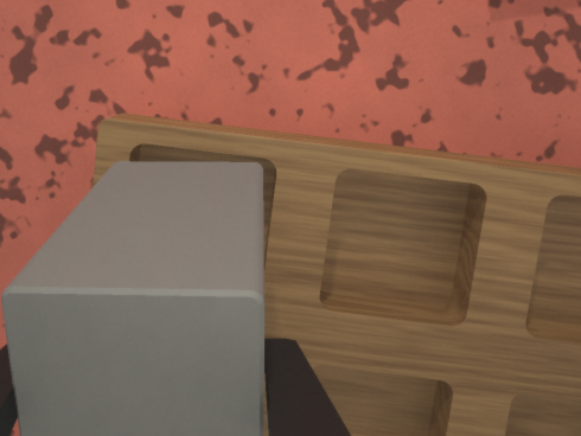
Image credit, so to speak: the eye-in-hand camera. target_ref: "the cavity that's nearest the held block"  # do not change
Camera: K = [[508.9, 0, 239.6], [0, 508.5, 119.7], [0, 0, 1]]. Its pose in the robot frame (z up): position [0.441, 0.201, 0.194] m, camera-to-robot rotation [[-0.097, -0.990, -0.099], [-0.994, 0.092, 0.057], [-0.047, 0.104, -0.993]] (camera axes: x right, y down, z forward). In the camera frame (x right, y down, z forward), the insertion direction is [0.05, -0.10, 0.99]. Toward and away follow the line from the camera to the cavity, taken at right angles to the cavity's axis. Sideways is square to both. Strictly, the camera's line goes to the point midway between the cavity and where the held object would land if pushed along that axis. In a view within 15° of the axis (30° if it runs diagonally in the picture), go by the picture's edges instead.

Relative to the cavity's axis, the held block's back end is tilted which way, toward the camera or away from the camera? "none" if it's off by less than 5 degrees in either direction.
away

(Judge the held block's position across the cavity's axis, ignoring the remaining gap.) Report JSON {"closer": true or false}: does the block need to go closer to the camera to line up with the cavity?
{"closer": false}

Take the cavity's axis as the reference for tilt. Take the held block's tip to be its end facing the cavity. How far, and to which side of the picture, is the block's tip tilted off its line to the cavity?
4° to the left

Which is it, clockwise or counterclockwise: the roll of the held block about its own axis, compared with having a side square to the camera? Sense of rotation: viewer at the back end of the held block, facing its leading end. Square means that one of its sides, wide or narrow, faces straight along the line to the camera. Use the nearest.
counterclockwise

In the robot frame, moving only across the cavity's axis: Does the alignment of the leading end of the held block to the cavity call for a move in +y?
yes

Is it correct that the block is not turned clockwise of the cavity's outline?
Yes

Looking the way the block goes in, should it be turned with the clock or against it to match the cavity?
With it

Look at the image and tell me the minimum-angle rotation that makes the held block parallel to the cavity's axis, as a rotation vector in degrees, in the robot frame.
[0, 8, 0]

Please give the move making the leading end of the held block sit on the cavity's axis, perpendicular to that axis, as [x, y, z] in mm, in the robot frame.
[-3.5, 0.7, 0.0]

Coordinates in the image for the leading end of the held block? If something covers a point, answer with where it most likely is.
(189, 230)

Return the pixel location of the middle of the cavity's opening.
(196, 222)

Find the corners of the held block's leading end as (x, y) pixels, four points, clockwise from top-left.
(114, 162), (260, 163), (260, 294), (123, 292)

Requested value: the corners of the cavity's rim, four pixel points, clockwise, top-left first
(131, 142), (278, 159), (260, 301), (118, 283)

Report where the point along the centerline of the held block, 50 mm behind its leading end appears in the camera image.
(157, 335)

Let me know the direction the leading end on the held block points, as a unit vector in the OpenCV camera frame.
[0.04, -0.24, 0.97]

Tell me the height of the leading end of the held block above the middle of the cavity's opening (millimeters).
20 mm

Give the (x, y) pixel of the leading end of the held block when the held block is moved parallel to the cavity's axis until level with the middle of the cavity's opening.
(197, 212)

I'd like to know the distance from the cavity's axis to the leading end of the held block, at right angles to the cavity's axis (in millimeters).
4 mm
